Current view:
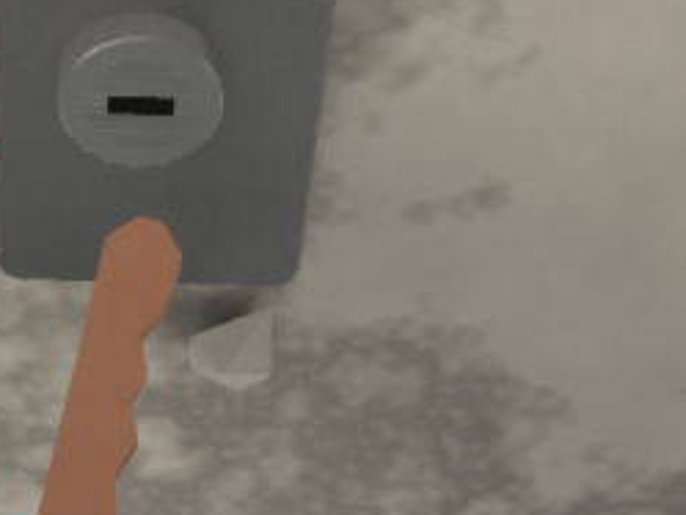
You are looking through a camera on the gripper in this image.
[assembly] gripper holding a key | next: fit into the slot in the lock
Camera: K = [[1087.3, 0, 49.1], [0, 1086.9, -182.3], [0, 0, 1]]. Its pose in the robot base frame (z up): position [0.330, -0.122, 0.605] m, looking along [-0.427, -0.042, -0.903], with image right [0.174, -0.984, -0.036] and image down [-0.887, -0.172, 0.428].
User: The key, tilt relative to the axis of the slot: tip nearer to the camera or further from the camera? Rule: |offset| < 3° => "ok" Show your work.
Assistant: If it were straight, the key would be seen about 46° from end-on
It's seen about 61° from end-on
Its back end leans 61 - 46 = 15° further from the camera, so its tip points nearer to the camera
Answer: Nearer

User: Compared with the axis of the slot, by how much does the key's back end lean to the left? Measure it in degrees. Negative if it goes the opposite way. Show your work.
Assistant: Tip at x=150, y=225
20 mm back along its center line: x=106, y=425
If it were straight, that would be at x=161, y=401
The difference has a component of 56.8 px to the left
At about 11.31 px/mm, that's 56.8 / 11.31 = 5.0 mm
Its back end leans asin(5.0 / 20) = 14° that way, so its tip points to the right
Answer: 14

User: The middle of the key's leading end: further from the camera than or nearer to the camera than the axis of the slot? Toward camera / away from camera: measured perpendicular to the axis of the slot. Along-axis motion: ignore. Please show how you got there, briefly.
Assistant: Tip at x=150, y=225, slot at x=140, y=105
Gap along the axis ≈ 22.8 mm
Pushed straight in, it lands at x=141, y=82
Its miss has a component of 23.1 px nearer to the camera
Scale that way ≈ 6.46 px/mm
Offset = 23.1 / 6.46 = 3.6 mm
Answer: Nearer

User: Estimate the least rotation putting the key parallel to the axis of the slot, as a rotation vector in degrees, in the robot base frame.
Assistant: [11, 17, 0]

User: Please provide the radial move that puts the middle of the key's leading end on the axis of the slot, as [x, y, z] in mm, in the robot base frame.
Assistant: [-3.5, -0.7, 0.0]

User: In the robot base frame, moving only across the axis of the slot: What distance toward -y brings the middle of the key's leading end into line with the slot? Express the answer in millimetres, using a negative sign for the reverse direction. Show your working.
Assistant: Move to the right ≈ -0.2 mm, along [0.26, -0.97, 0.00]
Move further from the camera ≈ 3.6 mm, along [-0.97, -0.26, 0.00]
y: -0.2 × -0.97 + 3.6 × -0.26 = -0.7 mm
Answer: 0.7
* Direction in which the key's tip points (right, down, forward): [0.26, -0.63, 0.73]
